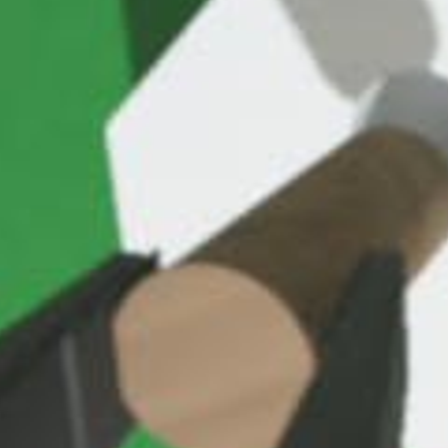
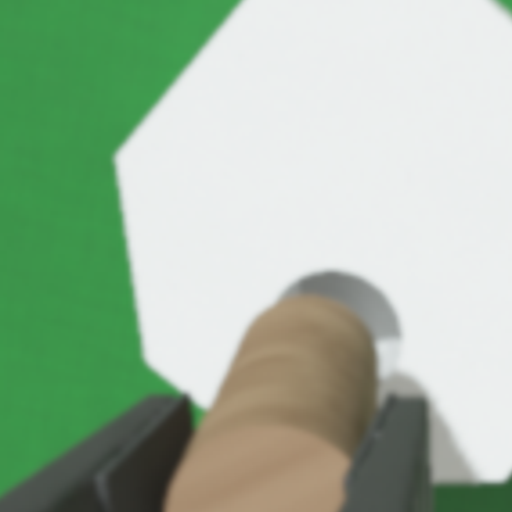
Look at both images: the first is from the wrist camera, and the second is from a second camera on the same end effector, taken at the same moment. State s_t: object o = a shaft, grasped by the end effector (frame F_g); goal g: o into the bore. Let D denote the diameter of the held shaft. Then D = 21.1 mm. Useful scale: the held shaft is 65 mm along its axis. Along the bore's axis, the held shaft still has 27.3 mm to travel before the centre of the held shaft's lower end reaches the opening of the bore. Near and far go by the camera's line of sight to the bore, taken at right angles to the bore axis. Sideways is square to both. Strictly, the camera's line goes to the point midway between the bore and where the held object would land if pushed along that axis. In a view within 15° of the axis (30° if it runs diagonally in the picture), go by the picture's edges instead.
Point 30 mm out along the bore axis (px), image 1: x=387, y=186
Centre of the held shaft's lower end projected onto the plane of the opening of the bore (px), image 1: x=419, y=154
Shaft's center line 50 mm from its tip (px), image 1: x=264, y=315

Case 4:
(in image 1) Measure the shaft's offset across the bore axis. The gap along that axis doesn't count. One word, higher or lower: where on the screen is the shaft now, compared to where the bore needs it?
lower
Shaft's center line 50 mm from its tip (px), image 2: x=282, y=474
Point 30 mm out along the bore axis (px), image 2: x=305, y=384
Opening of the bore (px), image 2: x=335, y=335

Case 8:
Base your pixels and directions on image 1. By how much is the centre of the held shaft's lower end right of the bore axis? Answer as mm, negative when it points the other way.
-0.2
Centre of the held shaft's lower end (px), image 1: x=389, y=197
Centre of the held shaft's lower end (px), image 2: x=308, y=363
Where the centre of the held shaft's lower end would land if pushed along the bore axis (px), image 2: x=335, y=321
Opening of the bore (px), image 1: x=419, y=140

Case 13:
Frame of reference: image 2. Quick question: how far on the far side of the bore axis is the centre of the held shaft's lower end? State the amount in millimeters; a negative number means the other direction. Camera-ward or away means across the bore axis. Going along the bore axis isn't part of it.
-2.1
